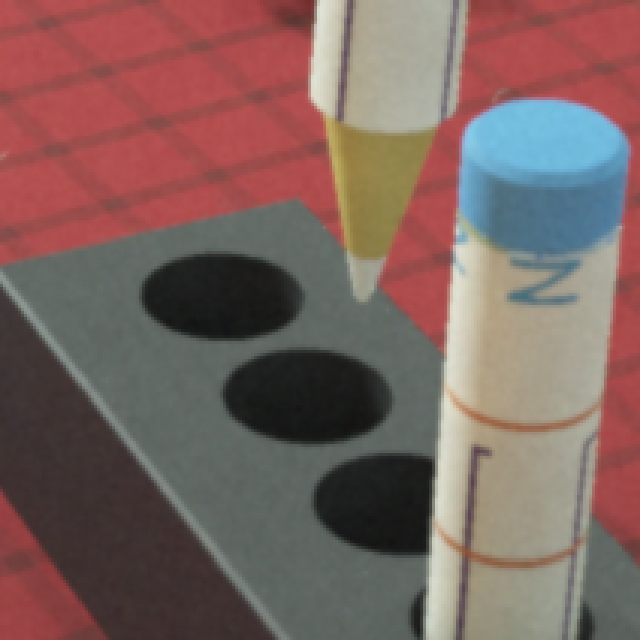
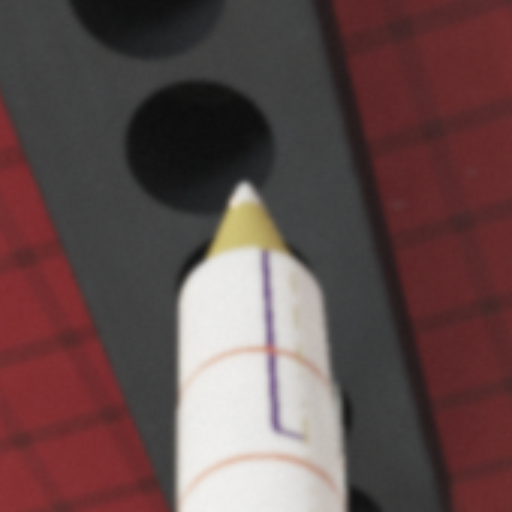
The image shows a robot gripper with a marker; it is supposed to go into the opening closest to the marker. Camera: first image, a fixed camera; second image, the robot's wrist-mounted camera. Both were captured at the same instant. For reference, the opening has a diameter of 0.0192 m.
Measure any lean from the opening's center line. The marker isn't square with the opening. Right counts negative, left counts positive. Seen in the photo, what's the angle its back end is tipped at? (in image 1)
-2°
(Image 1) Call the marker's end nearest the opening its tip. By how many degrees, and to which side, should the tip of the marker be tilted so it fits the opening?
2° to the right
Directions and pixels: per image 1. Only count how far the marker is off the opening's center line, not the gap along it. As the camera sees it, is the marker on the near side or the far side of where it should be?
the far side
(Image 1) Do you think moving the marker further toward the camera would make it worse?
No
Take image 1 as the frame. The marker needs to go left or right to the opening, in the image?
Left
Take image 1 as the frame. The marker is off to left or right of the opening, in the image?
Right
